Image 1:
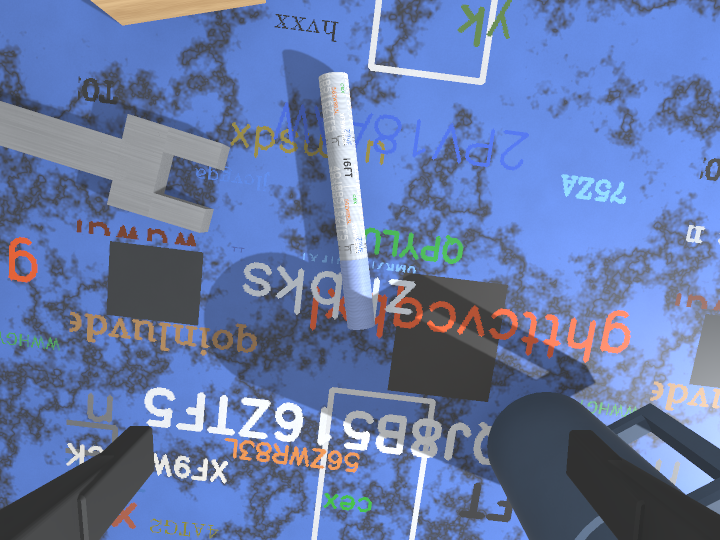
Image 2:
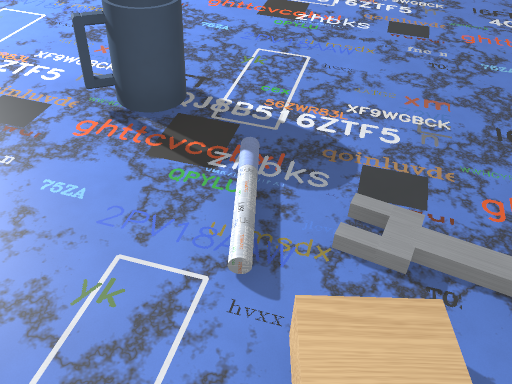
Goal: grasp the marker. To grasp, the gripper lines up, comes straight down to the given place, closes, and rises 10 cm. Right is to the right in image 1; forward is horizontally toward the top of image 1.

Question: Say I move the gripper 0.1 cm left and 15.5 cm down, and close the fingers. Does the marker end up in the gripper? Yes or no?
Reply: Yes

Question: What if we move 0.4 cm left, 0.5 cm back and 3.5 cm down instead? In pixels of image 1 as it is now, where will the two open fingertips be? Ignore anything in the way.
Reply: [196, 402] and [502, 405]

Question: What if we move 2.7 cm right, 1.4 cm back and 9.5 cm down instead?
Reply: [313, 365] and [524, 367]
